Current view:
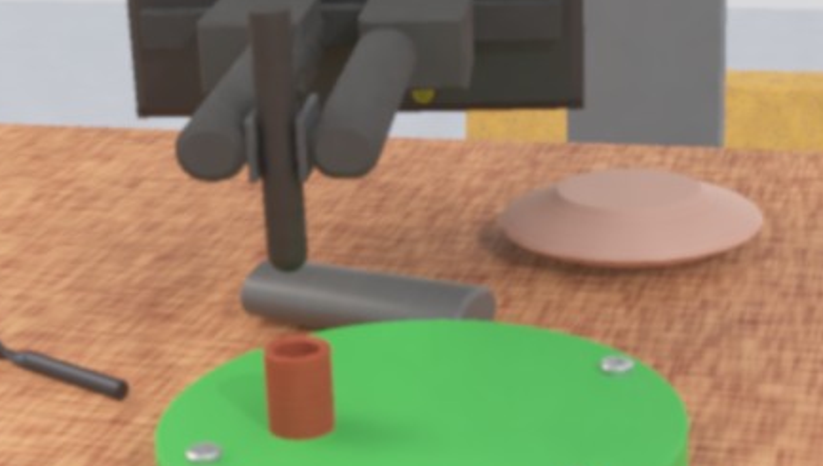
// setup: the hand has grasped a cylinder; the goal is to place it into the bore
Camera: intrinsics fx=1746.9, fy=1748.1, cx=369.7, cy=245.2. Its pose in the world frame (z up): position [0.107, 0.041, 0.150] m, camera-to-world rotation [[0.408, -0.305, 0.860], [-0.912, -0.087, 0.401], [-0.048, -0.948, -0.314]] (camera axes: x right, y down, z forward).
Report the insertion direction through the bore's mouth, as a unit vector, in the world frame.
[0.00, 0.00, -1.00]
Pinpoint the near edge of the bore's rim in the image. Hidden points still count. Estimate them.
(297, 355)
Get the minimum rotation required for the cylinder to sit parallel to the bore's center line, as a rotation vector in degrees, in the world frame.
[1, 0, 0]
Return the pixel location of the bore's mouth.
(296, 346)
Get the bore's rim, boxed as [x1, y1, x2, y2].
[273, 338, 320, 355]
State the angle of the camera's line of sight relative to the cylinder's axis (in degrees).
71°
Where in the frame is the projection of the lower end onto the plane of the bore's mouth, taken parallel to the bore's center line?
(294, 346)
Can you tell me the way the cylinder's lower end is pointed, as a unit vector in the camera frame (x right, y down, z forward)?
[0.06, 0.95, 0.31]
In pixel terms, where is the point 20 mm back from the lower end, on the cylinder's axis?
(281, 168)
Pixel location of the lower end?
(289, 271)
